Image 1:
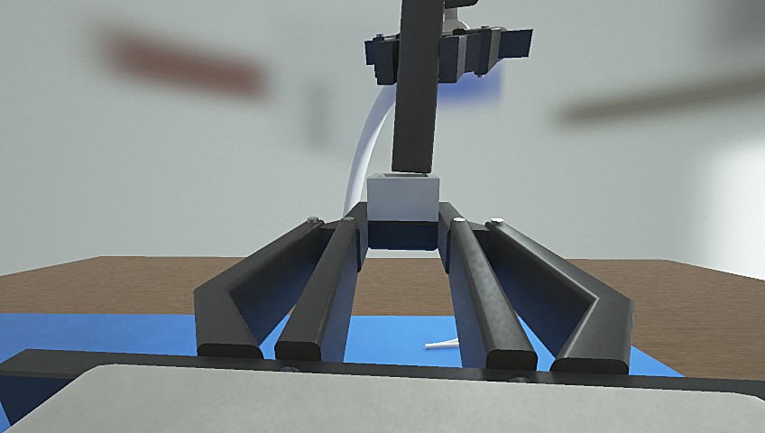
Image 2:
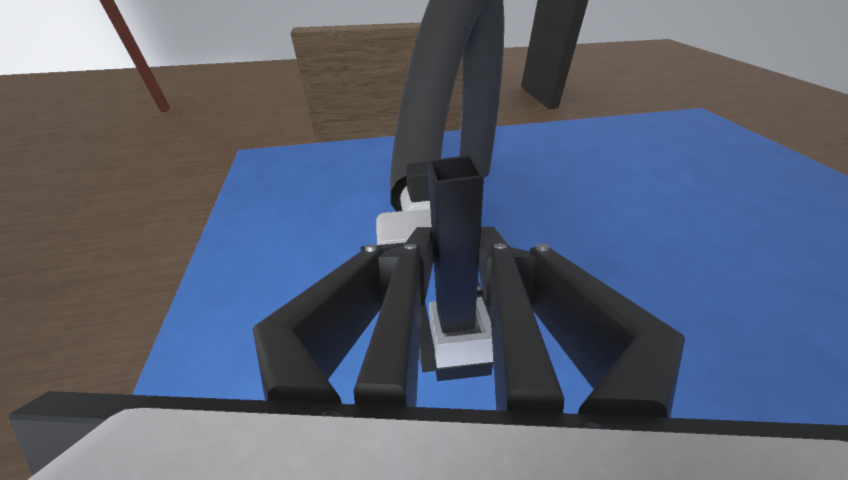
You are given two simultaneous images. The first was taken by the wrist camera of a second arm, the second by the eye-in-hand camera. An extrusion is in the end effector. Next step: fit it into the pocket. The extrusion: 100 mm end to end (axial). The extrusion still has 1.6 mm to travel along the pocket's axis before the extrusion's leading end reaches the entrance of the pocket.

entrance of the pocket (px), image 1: (403, 175)
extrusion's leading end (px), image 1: (410, 172)
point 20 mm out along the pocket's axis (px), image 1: (404, 136)
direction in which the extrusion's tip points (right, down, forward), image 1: [-0.06, 0.99, 0.11]
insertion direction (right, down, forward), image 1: [0.01, 0.98, 0.21]
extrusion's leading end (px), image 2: (455, 317)
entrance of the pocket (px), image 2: (461, 318)
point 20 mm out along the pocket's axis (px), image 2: (462, 294)
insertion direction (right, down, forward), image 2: [0.02, 0.83, 0.56]
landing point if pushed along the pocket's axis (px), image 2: (455, 319)
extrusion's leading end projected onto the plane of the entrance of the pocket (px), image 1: (410, 175)

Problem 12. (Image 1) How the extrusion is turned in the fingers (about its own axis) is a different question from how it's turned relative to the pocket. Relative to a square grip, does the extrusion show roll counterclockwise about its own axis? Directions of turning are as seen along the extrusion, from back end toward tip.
yes

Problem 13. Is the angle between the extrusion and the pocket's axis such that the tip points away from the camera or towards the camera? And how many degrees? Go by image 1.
towards, 6°

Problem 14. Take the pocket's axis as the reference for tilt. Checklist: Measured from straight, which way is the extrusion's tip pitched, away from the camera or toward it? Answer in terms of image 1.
The tip is pitched 6° toward the camera.

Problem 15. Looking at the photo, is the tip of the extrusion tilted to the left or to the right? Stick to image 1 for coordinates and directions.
To the left.

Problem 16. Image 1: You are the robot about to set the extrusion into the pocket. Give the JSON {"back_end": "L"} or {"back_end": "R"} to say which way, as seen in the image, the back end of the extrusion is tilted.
{"back_end": "R"}

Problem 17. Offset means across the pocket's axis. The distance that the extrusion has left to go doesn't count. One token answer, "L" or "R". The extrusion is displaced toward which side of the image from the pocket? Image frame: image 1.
R
